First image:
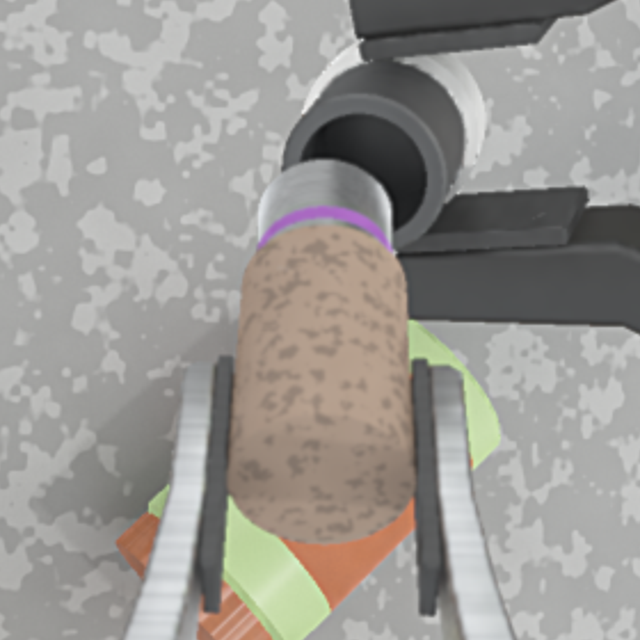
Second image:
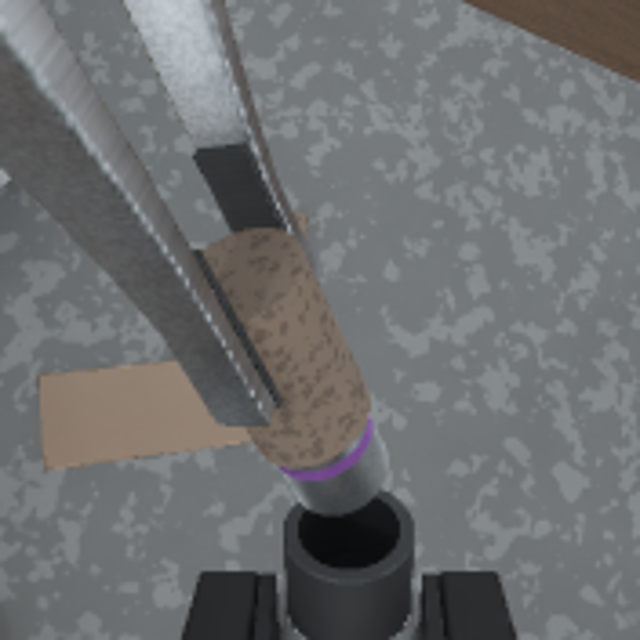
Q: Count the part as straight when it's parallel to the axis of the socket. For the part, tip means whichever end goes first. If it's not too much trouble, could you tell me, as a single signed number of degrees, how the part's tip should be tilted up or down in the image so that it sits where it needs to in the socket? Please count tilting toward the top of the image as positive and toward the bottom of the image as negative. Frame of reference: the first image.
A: -15.7°
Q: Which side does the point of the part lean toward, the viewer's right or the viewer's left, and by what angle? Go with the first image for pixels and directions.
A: The viewer's left, 12.2°
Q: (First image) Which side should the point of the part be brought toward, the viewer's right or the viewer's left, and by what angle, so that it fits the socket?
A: The viewer's right, 12.2°
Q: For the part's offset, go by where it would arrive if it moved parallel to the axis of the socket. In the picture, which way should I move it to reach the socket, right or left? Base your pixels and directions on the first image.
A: right
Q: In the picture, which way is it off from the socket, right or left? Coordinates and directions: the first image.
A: left
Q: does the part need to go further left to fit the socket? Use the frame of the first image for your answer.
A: no
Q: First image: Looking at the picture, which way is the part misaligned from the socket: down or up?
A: Down
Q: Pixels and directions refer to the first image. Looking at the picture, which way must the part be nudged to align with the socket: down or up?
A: Up
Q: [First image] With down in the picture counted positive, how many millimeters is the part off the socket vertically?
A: 1.5 mm
